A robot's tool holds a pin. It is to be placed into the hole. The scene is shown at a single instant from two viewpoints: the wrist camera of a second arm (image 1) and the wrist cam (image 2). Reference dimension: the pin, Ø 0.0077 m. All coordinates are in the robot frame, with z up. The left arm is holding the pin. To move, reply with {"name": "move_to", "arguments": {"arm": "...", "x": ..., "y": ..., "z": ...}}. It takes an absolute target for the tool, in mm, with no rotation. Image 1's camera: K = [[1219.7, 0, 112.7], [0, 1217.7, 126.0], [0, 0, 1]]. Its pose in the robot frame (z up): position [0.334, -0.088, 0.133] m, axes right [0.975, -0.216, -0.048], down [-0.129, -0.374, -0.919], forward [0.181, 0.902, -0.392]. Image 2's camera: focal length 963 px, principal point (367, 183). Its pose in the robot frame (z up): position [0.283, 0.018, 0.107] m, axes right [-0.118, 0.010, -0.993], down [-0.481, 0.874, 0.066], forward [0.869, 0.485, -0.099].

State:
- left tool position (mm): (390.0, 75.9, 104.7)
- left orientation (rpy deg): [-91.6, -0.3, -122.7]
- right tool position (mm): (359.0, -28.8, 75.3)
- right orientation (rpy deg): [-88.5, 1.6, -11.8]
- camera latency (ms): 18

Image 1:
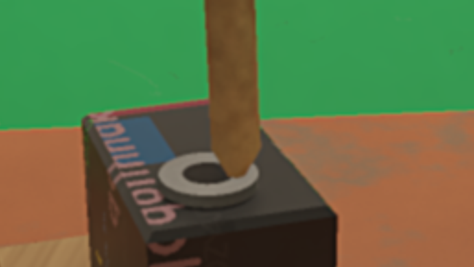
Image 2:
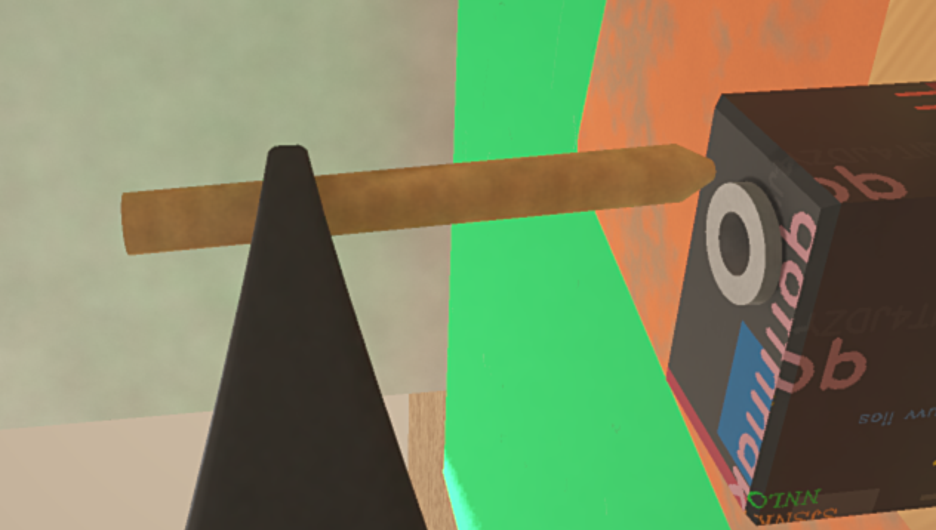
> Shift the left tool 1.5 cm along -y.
{"name": "move_to", "arguments": {"arm": "left", "x": 390.0, "y": 60.9, "z": 104.7}}
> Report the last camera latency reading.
18 ms
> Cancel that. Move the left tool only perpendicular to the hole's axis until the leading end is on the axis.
{"name": "move_to", "arguments": {"arm": "left", "x": 388.4, "y": 86.7, "z": 104.7}}
